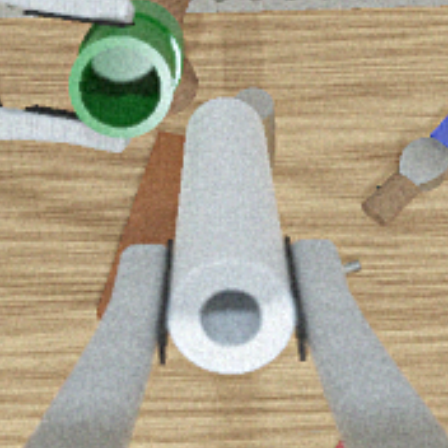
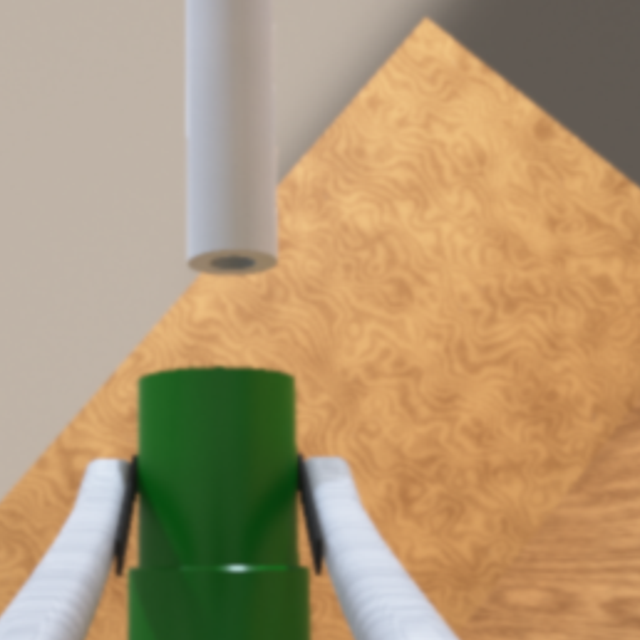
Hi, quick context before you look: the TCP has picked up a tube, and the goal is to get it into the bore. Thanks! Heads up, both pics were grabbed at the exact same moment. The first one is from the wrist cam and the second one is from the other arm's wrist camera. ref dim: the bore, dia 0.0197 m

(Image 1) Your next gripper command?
Shift the tube 25 mm left and 4 mm up in the image. Then slide it straight in.
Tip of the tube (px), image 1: x=225, y=135
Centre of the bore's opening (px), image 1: x=120, y=88
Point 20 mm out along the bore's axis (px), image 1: x=112, y=108
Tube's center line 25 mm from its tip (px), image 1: x=226, y=170
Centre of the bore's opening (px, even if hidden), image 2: x=216, y=381
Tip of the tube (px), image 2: x=232, y=263
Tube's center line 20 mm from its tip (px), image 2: x=231, y=160
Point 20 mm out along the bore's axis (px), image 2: x=215, y=258
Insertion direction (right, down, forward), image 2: [0.01, 0.99, -0.16]
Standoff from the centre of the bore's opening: 27 mm
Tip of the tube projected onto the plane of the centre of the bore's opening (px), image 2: x=234, y=405
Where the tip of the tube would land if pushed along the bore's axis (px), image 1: x=224, y=105
